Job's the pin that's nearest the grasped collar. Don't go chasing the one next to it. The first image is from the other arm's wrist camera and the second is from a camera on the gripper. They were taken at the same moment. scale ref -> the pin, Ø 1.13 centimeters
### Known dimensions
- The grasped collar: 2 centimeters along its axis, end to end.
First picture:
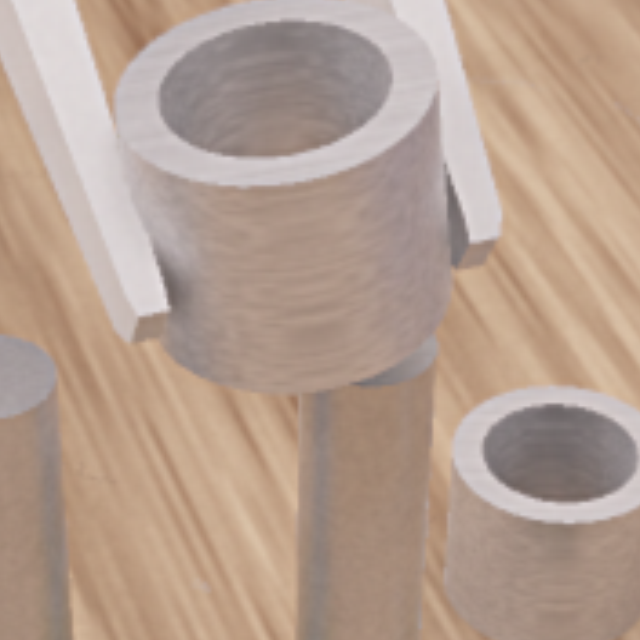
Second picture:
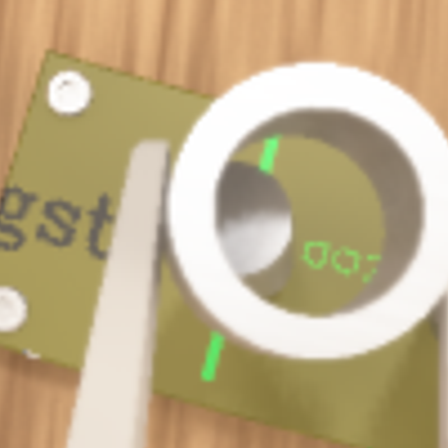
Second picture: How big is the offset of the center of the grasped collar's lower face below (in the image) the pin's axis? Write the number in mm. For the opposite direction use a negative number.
1.4
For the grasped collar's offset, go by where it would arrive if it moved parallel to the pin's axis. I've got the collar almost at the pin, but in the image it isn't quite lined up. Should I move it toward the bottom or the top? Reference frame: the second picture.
top
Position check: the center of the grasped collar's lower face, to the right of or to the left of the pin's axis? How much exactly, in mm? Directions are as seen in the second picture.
5.6 mm right
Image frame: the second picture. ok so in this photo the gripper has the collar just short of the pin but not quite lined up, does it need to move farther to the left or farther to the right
farther to the left
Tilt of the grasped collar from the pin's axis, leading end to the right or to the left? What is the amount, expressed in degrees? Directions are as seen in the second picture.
6.8° left
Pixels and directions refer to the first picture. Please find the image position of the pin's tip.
[368, 344]
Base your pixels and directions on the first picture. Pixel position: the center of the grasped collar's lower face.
[300, 296]
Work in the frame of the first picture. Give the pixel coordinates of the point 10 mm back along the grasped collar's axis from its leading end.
[287, 195]
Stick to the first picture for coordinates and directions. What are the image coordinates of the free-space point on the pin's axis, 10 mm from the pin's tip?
[372, 242]
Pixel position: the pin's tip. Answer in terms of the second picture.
[234, 218]
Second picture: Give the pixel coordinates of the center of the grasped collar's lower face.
[291, 228]
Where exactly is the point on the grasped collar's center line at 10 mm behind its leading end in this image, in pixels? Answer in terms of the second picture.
[304, 220]
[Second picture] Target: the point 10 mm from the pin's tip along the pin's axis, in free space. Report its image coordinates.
[230, 209]
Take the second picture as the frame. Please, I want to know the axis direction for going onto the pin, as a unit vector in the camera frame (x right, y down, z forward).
[-0.04, 0.31, 0.95]
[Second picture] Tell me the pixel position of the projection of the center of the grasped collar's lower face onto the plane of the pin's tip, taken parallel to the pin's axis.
[291, 233]
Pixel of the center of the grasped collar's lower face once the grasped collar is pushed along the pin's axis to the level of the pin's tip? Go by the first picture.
[299, 351]
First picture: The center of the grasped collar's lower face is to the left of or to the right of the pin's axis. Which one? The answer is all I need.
Left
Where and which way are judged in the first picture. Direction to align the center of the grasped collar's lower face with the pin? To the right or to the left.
Right
